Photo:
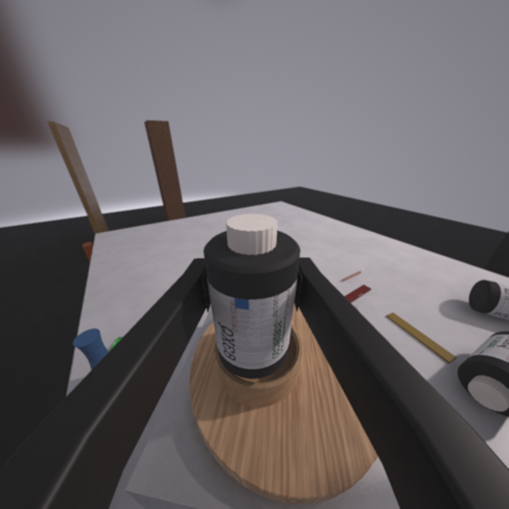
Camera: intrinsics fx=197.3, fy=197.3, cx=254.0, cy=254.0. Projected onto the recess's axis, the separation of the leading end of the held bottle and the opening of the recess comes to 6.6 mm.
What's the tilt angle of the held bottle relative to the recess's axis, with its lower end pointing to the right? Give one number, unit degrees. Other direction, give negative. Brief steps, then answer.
Lower end at (253, 344)
50 mm back along its center line: (252, 291)
If it were straight, that would be at (252, 291)
The difference has a component of 0.1 px to the left
At about 1.64 px/mm, that's 0.1 / 1.64 = 0.1 mm
Its upper end leans asin(0.1 / 50) = 0° that way
=> 0
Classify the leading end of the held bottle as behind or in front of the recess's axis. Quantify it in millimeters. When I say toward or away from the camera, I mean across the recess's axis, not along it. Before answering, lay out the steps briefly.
Lower end at (253, 344), recess at (258, 341)
Gap along the axis ≈ 6.6 mm
Pushed straight in, it lands at (253, 350)
Its miss has a component of 8.9 px toward the viewer
Scale that way ≈ 1.17 px/mm
Offset = 8.9 / 1.17 = 7.6 mm
=> in front, 7.6 mm
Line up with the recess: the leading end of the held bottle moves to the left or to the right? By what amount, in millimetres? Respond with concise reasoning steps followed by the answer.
Lower end at (253, 344), recess at (258, 341)
Gap along the axis ≈ 6.6 mm
Pushed straight in, it lands at (253, 350)
Its miss has a component of 5.3 px to the left
Scale that way ≈ 1.31 px/mm
Offset = 5.3 / 1.31 = 4.0 mm
=> right, 4.0 mm
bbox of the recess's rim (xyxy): [220, 313, 296, 380]
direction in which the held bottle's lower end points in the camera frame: [0.00, 0.87, 0.49]
